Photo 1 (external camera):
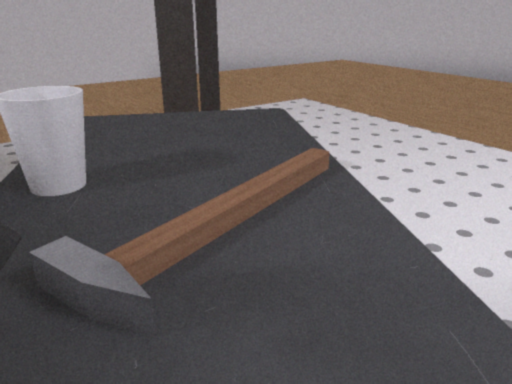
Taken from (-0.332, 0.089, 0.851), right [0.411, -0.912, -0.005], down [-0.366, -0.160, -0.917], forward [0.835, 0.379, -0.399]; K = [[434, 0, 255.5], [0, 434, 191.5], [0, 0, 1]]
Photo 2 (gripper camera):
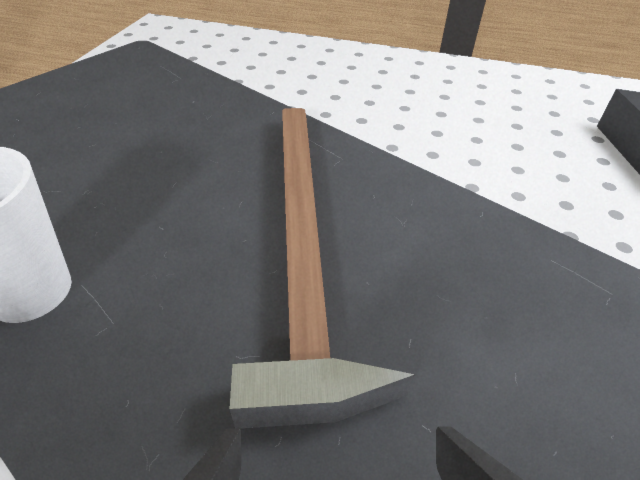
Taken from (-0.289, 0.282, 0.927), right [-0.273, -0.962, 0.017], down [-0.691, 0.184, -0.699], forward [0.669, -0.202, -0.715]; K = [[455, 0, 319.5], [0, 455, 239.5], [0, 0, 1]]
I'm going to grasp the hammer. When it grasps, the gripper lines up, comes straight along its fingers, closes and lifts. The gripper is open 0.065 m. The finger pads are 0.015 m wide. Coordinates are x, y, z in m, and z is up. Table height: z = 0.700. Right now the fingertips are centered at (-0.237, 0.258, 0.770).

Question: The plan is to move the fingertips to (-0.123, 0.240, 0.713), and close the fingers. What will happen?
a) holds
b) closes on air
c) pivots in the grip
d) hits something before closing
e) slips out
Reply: a

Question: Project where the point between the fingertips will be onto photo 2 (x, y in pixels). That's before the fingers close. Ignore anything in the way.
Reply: (305, 284)
